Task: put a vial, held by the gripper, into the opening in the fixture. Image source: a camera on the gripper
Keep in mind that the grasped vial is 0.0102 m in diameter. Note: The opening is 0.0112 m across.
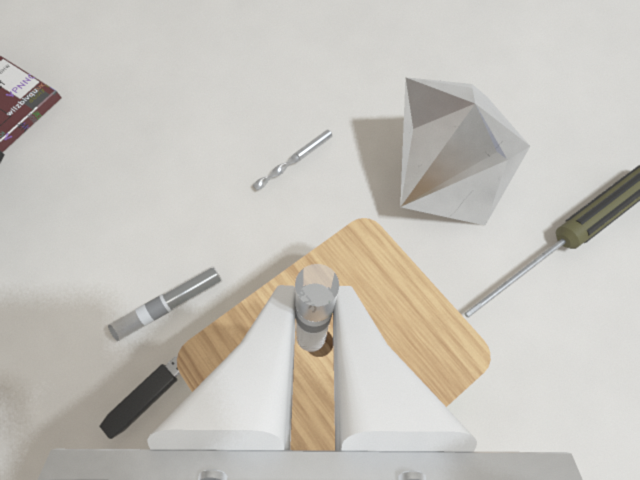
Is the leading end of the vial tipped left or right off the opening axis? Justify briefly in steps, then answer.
Leading end at x=310, y=337
50 mm back along its center line: x=315, y=296
If it were straight, that would be at x=309, y=302
The difference has a component of 5.8 px right
At about 4.02 px/mm, that's 5.8 / 4.02 = 1.4 mm
Its rear end leans asin(1.4 / 50) = 2° that way, so its leading end points left
Answer: left
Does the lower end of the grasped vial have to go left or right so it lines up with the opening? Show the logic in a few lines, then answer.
Leading end at x=310, y=337, opening at x=319, y=342
Gap along the axis ≈ 19.3 mm
Pushed straight in, it lands at x=311, y=346
Its miss has a component of 8.2 px left
Scale that way ≈ 2.57 px/mm
Offset = 8.2 / 2.57 = 3.2 mm
Answer: right
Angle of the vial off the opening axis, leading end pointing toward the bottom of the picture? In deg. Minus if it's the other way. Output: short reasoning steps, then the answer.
Leading end at x=310, y=337
50 mm back along its center line: x=315, y=296
If it were straight, that would be at x=309, y=302
The difference has a component of 5.1 px toward the top of the picture
At about 3.93 px/mm, that's 5.1 / 3.93 = 1.3 mm
Its rear end leans asin(1.3 / 50) = 1° that way, so its leading end points toward the bottom of the picture
Answer: 1
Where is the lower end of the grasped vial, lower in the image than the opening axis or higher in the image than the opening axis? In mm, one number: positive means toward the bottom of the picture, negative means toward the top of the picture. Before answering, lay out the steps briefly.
Leading end at x=310, y=337, opening at x=319, y=342
Gap along the axis ≈ 19.3 mm
Pushed straight in, it lands at x=311, y=346
Its miss has a component of 3.6 px toward the bottom of the picture
Scale that way ≈ 2.61 px/mm
Offset = 3.6 / 2.61 = 1.4 mm
Answer: 1.4
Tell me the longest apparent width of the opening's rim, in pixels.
29
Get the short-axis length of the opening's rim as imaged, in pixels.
29
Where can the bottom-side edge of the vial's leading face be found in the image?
x=310, y=350
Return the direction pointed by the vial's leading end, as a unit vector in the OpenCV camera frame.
[-0.04, 0.40, 0.92]
